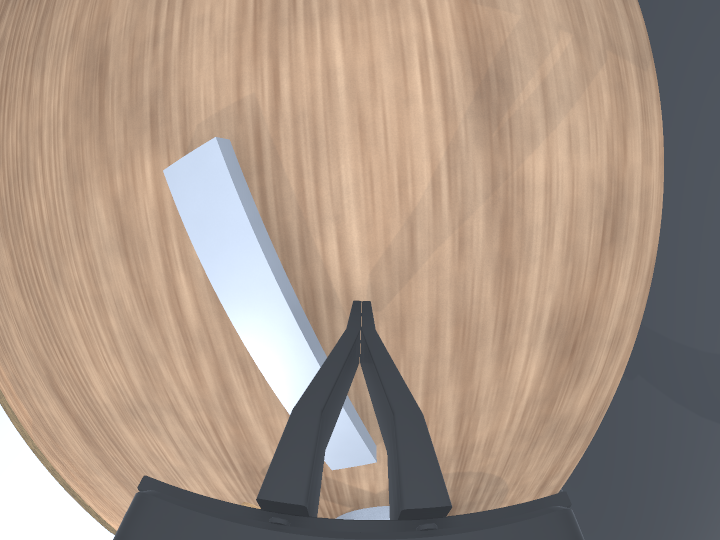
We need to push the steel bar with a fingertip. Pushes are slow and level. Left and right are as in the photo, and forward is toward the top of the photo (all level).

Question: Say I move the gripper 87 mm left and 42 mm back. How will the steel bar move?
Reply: It slides, and turns clockwise by about 25° (seen from above).

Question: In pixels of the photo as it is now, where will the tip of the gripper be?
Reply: (229, 369)

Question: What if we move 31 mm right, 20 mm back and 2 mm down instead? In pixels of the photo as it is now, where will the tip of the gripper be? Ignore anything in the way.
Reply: (414, 345)

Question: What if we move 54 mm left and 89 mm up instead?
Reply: (198, 429)

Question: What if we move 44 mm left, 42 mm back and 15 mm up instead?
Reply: (286, 390)

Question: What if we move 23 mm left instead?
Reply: (320, 316)

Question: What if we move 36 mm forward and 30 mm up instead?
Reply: (360, 273)

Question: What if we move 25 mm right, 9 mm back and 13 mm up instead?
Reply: (407, 344)
